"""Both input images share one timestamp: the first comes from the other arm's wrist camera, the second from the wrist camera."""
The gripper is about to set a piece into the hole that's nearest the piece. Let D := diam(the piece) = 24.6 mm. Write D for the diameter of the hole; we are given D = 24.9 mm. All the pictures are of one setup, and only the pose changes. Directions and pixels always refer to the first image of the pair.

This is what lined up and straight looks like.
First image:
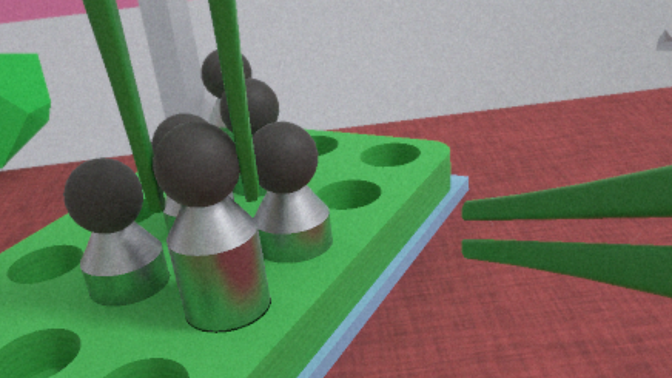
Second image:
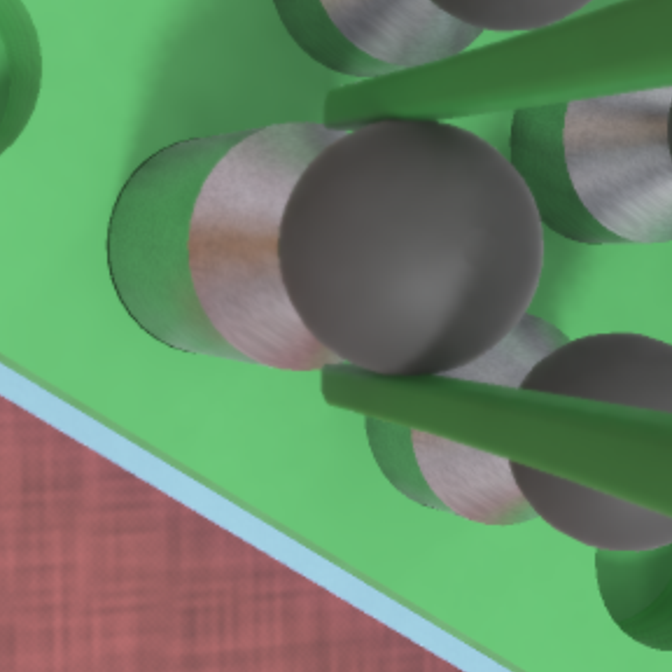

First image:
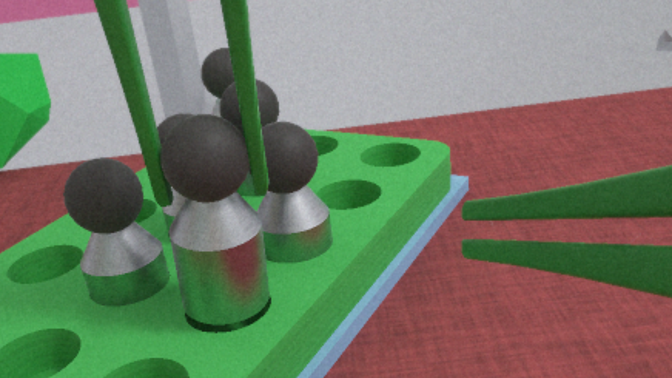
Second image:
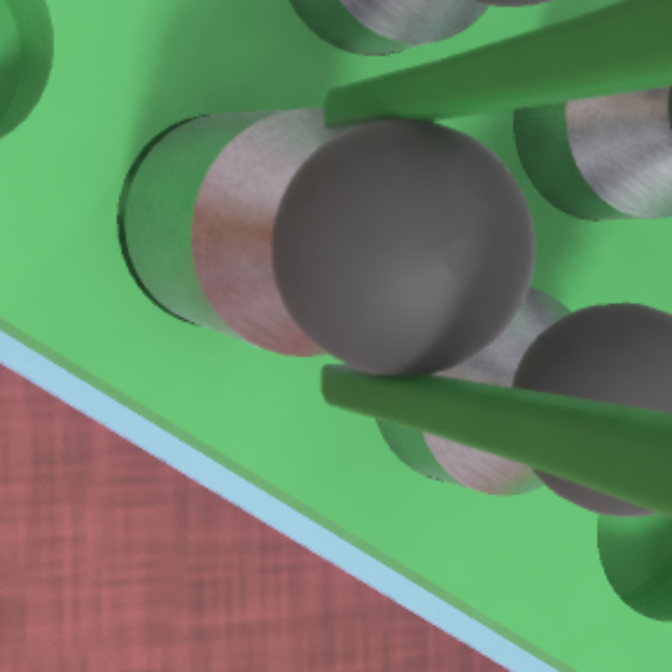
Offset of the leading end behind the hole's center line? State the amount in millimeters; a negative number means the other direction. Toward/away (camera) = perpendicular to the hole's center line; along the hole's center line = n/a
0

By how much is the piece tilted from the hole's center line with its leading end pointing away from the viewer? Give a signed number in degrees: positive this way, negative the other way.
4

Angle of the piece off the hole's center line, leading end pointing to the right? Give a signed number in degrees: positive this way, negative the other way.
-3

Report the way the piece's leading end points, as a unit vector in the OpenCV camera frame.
[0.03, 0.84, 0.54]

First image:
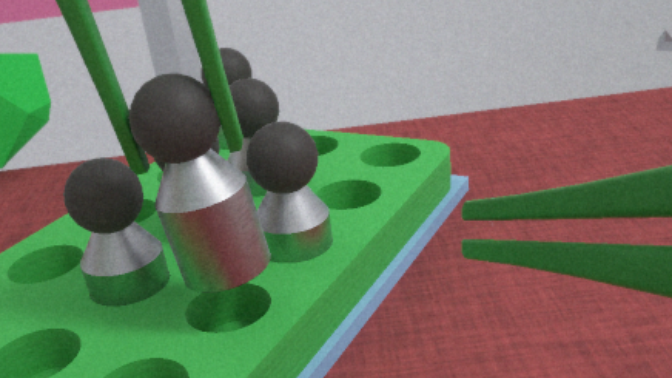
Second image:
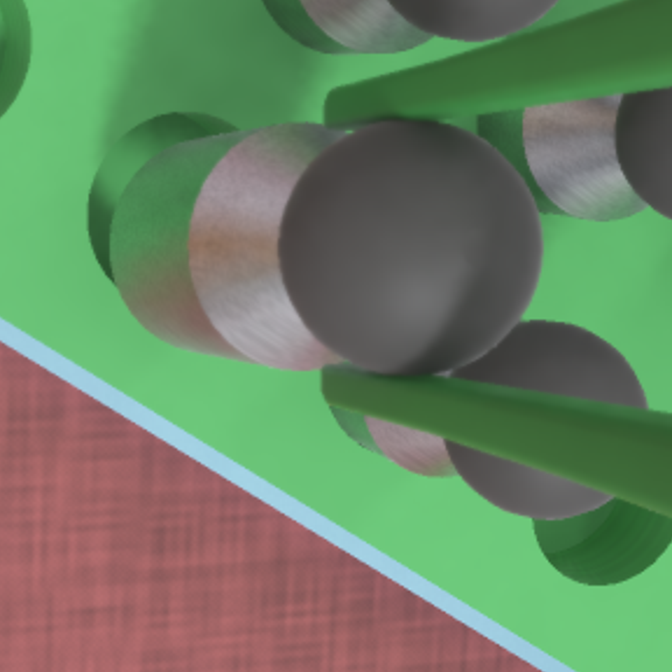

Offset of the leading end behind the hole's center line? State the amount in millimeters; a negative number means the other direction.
-2

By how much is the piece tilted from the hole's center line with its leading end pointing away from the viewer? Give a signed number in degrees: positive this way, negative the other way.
-3

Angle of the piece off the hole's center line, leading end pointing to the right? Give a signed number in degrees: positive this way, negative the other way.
6

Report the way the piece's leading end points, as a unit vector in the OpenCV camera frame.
[0.22, 0.86, 0.46]

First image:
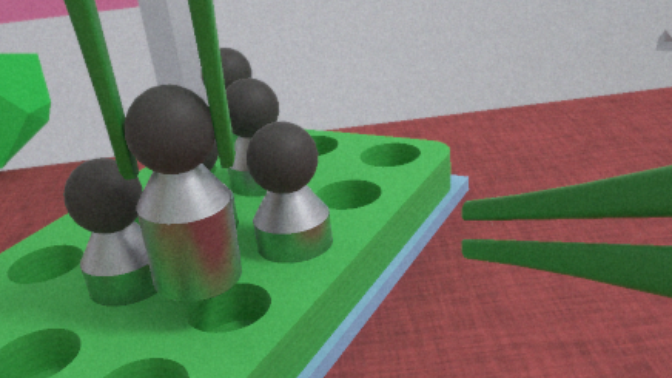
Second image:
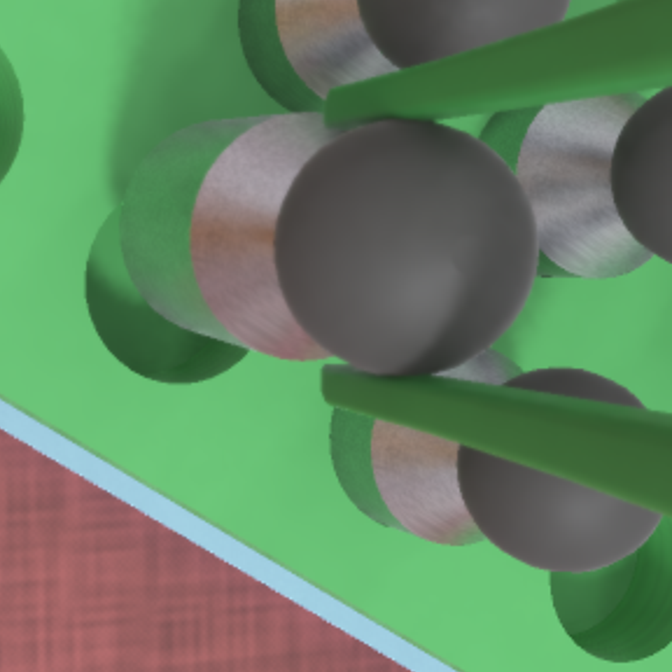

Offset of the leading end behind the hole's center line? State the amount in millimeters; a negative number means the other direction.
2

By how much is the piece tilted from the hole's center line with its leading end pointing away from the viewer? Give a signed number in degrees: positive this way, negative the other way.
3

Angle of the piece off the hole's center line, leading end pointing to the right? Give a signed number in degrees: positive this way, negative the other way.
-2

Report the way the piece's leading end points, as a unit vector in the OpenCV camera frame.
[0.05, 0.85, 0.52]
